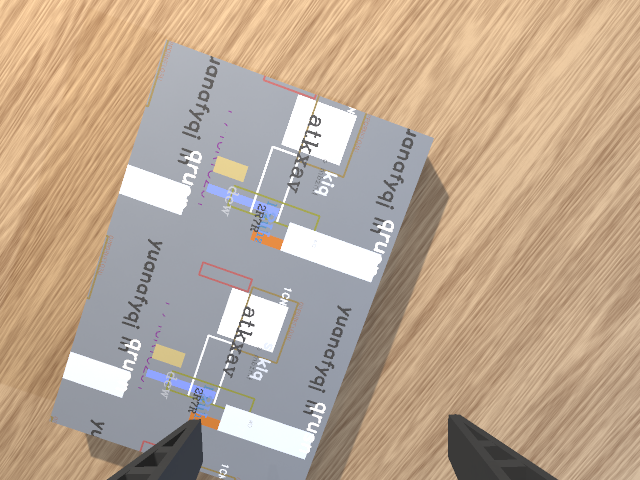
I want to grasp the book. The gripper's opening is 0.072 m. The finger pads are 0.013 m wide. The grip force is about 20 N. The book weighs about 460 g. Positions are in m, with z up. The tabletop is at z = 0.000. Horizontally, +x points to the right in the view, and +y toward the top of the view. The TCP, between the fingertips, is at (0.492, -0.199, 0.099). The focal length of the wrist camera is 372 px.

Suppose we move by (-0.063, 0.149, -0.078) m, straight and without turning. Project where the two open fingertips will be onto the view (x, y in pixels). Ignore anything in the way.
(111, 31) and (266, 28)

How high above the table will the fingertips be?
0.021 m

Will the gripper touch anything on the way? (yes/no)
no
